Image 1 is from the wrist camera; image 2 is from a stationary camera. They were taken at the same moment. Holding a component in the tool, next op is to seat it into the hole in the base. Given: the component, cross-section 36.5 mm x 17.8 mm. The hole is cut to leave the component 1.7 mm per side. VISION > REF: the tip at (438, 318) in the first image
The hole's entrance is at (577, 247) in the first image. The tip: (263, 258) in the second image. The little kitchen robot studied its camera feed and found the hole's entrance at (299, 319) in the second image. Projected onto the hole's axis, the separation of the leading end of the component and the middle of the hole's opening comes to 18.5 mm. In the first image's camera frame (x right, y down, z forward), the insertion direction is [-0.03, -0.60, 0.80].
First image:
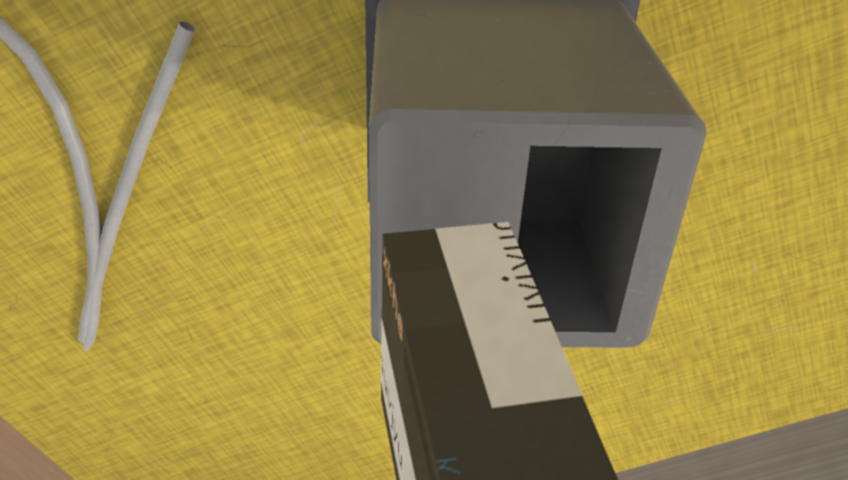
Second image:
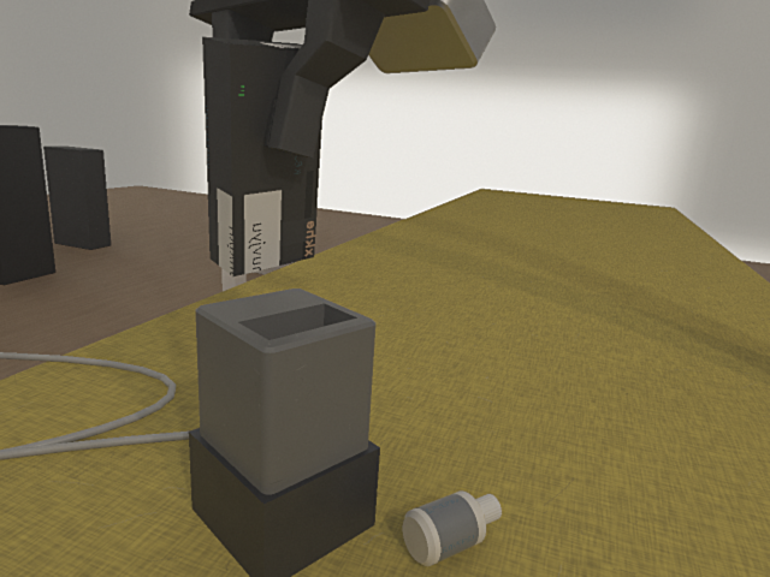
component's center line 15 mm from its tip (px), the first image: (460, 395)
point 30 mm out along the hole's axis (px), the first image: (615, 372)
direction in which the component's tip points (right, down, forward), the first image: [-0.19, -0.66, 0.72]
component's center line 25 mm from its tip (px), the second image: (264, 197)
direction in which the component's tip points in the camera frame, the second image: [-0.12, 0.88, 0.46]
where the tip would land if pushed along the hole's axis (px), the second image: (263, 302)
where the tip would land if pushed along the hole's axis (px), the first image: (434, 246)
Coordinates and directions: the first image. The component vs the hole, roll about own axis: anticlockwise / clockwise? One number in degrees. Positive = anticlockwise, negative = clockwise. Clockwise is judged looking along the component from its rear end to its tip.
0
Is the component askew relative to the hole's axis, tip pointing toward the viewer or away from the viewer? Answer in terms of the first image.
toward
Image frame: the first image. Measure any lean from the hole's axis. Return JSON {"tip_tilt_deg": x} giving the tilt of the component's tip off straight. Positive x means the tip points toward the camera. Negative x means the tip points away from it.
{"tip_tilt_deg": 7}
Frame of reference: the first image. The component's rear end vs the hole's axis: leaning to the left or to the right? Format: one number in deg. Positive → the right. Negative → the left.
8
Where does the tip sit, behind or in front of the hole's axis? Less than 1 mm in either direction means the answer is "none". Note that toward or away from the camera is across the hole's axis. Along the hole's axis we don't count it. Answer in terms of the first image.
in front
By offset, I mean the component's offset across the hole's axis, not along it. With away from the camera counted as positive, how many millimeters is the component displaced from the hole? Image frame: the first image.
-5.9 mm
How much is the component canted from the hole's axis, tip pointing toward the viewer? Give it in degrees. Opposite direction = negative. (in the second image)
-11
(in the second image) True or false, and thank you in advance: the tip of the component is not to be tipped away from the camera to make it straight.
True
